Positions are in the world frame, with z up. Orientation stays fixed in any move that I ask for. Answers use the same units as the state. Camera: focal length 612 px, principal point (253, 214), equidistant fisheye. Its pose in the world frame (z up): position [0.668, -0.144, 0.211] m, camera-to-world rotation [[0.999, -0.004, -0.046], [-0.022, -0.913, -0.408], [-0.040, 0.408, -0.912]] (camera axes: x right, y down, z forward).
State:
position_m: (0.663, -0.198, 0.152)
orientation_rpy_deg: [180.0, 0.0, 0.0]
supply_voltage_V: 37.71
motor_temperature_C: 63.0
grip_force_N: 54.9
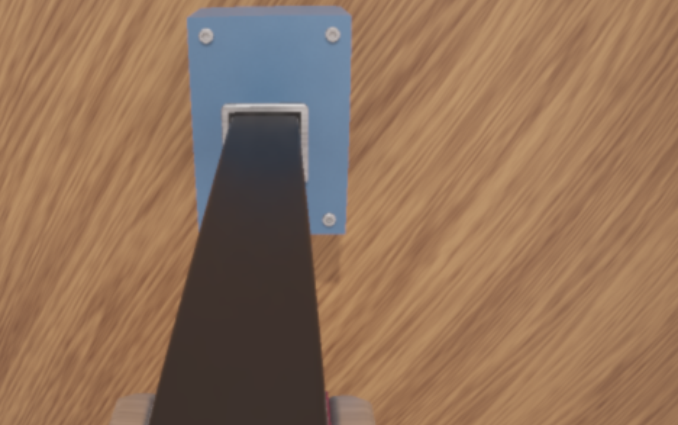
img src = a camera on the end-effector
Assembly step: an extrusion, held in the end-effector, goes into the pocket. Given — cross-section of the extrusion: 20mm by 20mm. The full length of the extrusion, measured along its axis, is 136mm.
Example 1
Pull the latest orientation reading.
[180.0, 0.0, 0.0]
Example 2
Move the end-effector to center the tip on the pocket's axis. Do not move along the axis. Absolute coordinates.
(0.663, -0.198, 0.152)
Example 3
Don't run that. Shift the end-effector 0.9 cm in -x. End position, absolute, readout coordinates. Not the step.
(0.654, -0.198, 0.152)
